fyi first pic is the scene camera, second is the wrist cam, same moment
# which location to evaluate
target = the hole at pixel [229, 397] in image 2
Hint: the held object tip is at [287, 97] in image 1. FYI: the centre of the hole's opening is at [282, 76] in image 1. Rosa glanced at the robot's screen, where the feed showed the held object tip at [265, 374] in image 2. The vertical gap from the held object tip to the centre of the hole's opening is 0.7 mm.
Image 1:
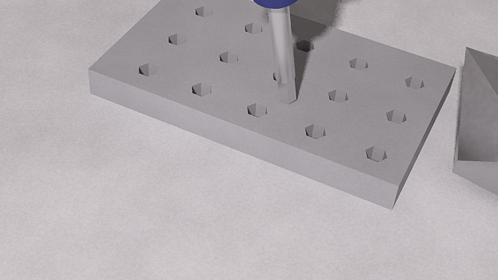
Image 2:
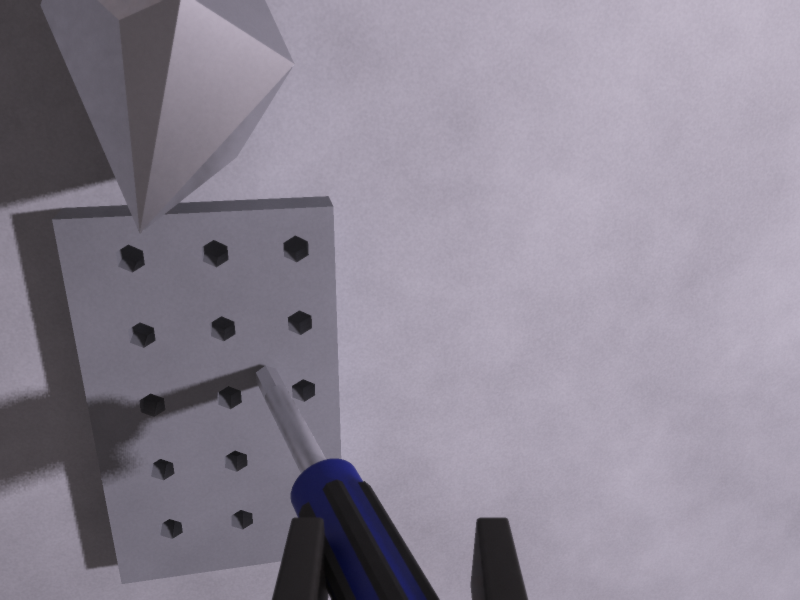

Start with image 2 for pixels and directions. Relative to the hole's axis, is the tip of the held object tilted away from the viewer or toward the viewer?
toward

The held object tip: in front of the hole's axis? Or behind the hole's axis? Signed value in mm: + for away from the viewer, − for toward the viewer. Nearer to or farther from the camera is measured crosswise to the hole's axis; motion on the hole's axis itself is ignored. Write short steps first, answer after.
Image 2: tip at [265, 374], hole at [229, 397]
Image 1: tip at [287, 97], hole at [282, 76]
Let g be the gap along the axis, d the offset away from image 2's camera, and s the offset to the right in image 2
s ≈ 8.9 mm
In image 2 it looks -5.7 mm out along the axis: 0.5 g + 0.87 d - 0.04 s = -5.7
In image 1 it looks -6.2 mm out along the axis: 0.78 g + 0.25 d - 0.57 s = -6.2
Solving: g = 0.6 mm, d = -6.5 mm
=> -6.5

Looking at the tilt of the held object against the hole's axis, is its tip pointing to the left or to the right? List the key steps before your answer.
Tip at [265, 374]
50 mm back along its center line: [334, 506]
If it were straight, that would be at [273, 503]
The difference has a component of 61.9 px to the right
At about 5.39 px/mm, that's 61.9 / 5.39 = 11.5 mm
Its rear end leans asin(11.5 / 50) = 13° that way, so its tip points to the left
=> left
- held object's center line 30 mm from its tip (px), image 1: [280, 28]
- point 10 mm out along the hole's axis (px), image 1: [285, 51]
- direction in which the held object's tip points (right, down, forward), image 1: [0.10, 0.59, 0.80]
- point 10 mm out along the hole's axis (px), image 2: [228, 418]
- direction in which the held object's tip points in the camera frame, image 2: [-0.42, -0.42, 0.81]
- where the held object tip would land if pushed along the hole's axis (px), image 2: [265, 373]
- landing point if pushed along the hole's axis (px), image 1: [287, 99]

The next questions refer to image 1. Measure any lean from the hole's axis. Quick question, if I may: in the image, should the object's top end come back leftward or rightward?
It should come back 8° rightward.

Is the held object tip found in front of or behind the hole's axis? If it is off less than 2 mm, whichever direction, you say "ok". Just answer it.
in front

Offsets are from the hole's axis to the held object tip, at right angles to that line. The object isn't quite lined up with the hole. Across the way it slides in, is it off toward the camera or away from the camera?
toward

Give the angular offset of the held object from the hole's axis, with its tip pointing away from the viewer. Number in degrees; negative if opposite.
11
